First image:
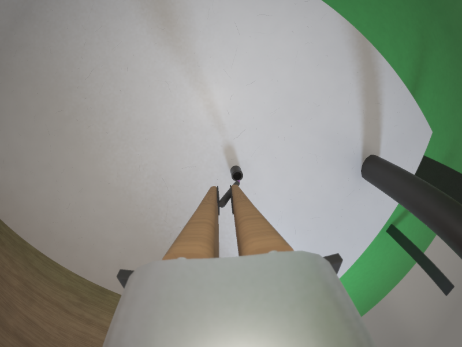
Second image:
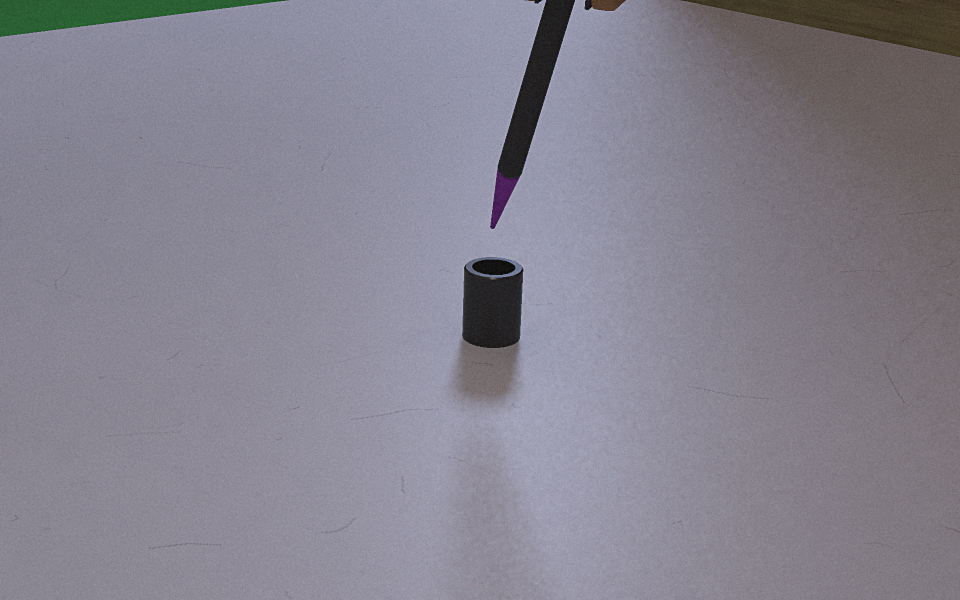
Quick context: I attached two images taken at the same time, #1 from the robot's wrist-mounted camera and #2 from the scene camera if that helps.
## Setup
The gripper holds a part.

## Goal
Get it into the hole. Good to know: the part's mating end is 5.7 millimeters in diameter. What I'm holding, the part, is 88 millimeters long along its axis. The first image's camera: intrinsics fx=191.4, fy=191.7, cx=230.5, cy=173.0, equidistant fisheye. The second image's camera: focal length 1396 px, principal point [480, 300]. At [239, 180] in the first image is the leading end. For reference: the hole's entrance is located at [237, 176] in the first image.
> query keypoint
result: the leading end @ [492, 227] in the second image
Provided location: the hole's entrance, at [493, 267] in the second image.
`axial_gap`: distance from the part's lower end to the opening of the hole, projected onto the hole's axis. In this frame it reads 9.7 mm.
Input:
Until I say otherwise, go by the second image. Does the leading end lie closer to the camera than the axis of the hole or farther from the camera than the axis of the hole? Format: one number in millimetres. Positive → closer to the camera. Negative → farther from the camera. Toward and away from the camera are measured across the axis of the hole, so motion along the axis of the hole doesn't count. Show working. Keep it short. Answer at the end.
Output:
The second image: leading end at [492, 227], hole at [493, 267]
The first image: leading end at [239, 180], hole at [237, 176]
Let g be the gap along the axis, d the offset away from the second image's camera, and s the offset to the right in the second image
s ≈ -0.7 mm
In the second image it looks 9.7 mm out along the axis: 0.93 g + 0.36 d = 9.7
In the first image it looks 5.6 mm out along the axis: 0.4 g + 0.91 d + 0.04 s = 5.6
Solving: g = 9.7 mm, d = 1.9 mm
=> -1.9
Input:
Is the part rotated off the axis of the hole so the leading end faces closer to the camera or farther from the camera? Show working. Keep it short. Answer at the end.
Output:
If it were straight, the part would be seen about 70° from end-on
It's seen about 54° from end-on
Its rear end leans 70 - 54 = 16° closer to the camera, so its leading end points farther from the camera
=> farther
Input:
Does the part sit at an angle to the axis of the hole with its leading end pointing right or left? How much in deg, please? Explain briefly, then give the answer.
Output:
Leading end at [492, 227]
50 mm back along its center line: [544, 53]
If it were straight, that would be at [499, 24]
The difference has a component of 45.0 px right
At about 4.38 px/mm, that's 45.0 / 4.38 = 10.3 mm
Its rear end leans asin(10.3 / 50) = 12° that way, so its leading end points left
=> left, 12 degrees
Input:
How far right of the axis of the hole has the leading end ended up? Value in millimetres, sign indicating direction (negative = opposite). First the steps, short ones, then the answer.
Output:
Leading end at [492, 227], hole at [493, 267]
Gap along the axis ≈ 9.7 mm
Pushed straight in, it lands at [490, 264]
Its miss has a component of 2.9 px left
Scale that way ≈ 4.03 px/mm
Offset = 2.9 / 4.03 = 0.7 mm
=> -0.7
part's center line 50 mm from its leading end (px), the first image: [231, 191]
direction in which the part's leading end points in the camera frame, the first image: [0.20, -0.18, 0.96]
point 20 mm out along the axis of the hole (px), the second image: [496, 190]
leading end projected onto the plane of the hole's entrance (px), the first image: [238, 177]
